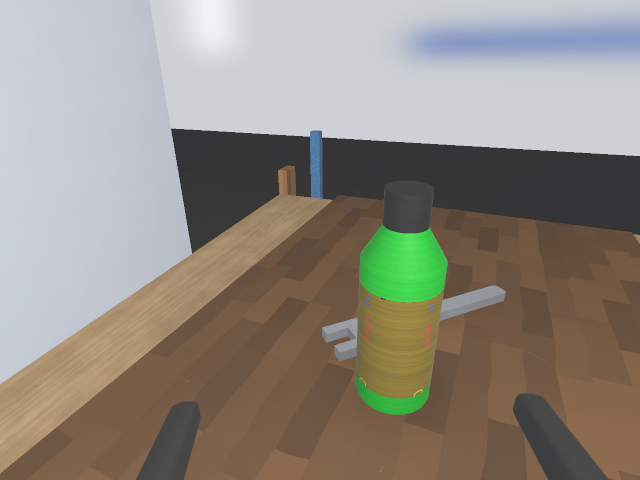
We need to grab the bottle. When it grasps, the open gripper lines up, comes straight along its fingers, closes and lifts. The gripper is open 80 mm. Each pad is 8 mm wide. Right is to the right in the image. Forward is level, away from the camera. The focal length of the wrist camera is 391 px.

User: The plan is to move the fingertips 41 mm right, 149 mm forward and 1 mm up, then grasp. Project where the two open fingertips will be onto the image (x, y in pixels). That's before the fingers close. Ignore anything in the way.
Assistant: (337, 204) and (471, 202)

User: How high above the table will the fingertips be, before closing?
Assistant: 140 mm

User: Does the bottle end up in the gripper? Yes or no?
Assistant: Yes

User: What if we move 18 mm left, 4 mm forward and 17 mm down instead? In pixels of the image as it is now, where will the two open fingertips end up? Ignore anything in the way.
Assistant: (148, 443) and (433, 436)

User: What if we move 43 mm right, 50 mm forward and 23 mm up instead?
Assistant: (356, 241) and (588, 237)

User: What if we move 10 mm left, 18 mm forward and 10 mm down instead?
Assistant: (189, 386) and (450, 380)

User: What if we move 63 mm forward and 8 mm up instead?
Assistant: (241, 262) and (445, 258)
